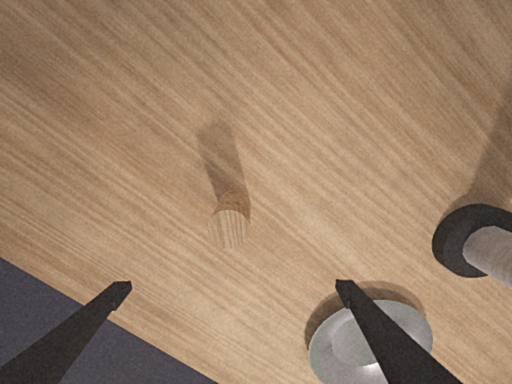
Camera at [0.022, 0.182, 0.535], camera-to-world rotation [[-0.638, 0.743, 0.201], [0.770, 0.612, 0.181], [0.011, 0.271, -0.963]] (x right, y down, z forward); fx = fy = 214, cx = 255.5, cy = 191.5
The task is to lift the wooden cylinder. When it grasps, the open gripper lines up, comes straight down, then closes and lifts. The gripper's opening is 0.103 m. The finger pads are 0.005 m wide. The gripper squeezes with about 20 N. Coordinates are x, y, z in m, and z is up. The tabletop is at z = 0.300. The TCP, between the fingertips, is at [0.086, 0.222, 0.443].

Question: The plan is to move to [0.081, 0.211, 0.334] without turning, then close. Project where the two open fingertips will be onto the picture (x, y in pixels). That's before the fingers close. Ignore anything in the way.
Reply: [184, 198] and [289, 198]

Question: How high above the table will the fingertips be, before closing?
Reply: 0.034 m

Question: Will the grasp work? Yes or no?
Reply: No

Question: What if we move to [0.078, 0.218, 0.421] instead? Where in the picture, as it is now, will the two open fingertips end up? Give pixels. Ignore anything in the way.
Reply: [153, 246] and [326, 245]

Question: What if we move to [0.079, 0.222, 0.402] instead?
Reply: [170, 236] and [320, 236]
